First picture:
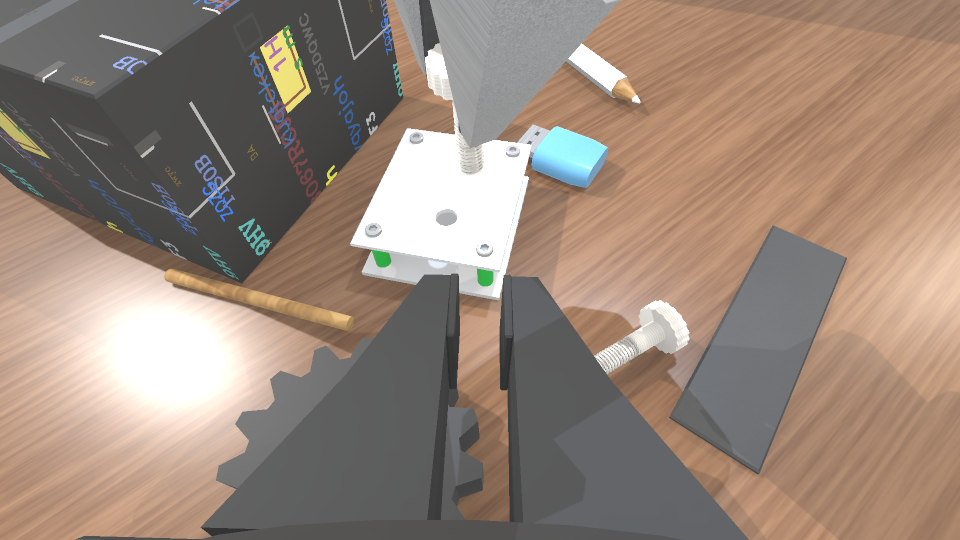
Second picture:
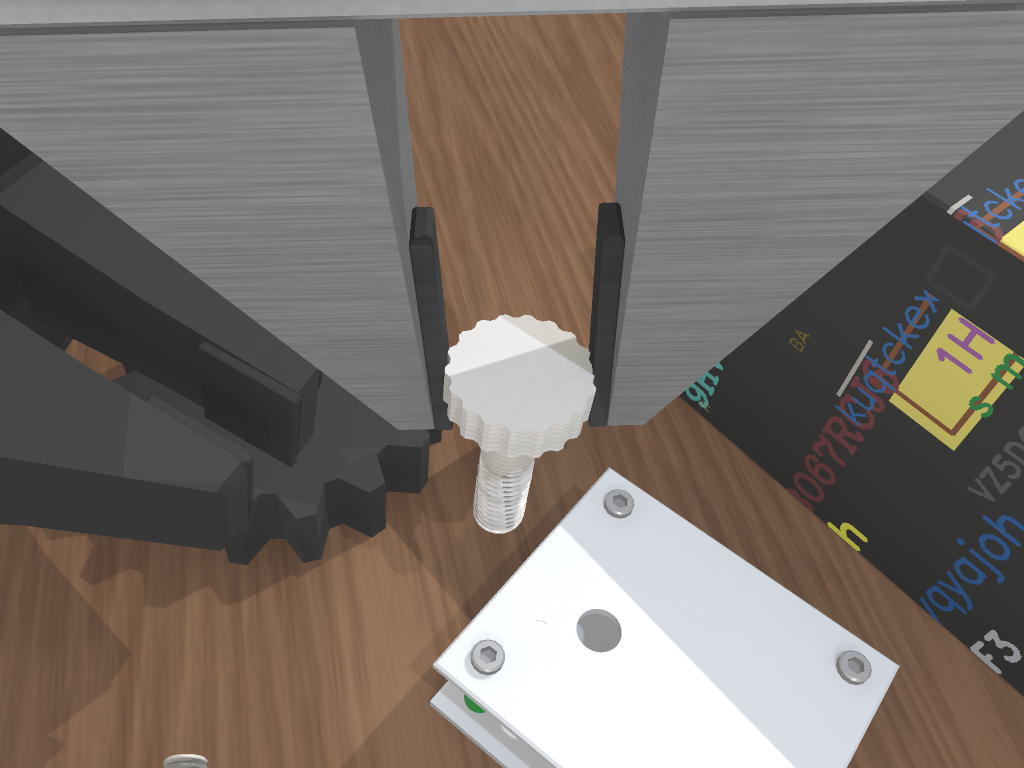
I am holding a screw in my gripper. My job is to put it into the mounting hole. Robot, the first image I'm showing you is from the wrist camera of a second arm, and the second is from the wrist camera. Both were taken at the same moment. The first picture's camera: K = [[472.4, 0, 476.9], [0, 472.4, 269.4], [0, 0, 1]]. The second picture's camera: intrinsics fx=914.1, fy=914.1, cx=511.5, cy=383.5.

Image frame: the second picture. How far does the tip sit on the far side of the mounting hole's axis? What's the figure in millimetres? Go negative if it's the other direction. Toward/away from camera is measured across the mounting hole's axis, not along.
-6.5
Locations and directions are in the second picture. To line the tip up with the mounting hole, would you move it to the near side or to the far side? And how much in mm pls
6.5 mm to the far side
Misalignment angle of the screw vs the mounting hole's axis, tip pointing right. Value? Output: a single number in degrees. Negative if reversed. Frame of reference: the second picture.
0
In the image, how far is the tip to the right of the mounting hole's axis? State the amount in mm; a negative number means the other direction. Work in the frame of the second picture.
-16.8
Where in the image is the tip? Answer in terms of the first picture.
(470, 166)
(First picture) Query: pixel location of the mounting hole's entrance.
(446, 217)
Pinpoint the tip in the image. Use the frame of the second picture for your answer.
(498, 512)
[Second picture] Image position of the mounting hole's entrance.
(599, 630)
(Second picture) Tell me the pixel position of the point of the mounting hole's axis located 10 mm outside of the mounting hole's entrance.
(611, 600)
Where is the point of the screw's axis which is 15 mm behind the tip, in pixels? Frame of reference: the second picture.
(510, 437)
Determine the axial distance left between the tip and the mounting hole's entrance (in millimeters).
34.6
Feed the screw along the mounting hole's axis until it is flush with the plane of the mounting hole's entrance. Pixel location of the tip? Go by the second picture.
(477, 635)
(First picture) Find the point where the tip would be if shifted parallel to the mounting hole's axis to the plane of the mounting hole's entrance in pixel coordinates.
(475, 258)
